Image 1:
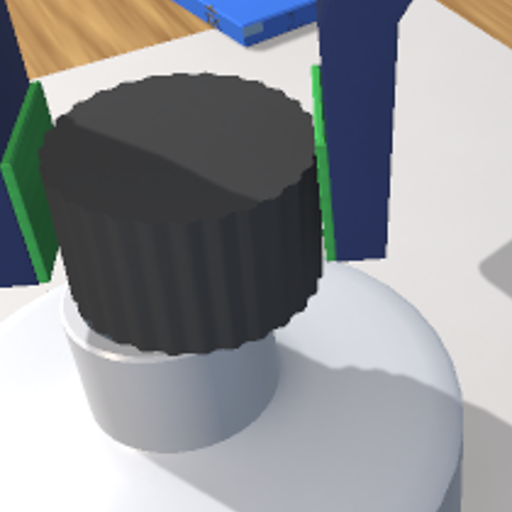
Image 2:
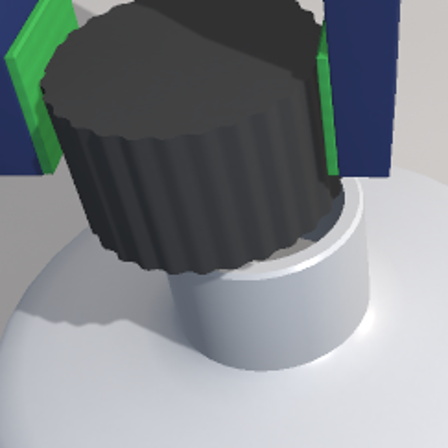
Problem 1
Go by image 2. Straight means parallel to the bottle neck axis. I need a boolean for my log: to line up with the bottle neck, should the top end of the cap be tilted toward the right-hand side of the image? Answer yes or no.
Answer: yes
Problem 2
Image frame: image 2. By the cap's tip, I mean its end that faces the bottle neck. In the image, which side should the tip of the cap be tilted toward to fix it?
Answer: Left
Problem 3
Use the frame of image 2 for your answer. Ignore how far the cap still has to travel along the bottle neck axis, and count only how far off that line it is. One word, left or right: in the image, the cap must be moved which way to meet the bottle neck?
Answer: right
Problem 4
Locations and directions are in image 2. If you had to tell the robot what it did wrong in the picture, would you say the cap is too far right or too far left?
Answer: I'd say it's too far left.
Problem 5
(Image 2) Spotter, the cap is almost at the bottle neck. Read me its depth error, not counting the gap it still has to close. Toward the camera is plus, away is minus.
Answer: -1 mm
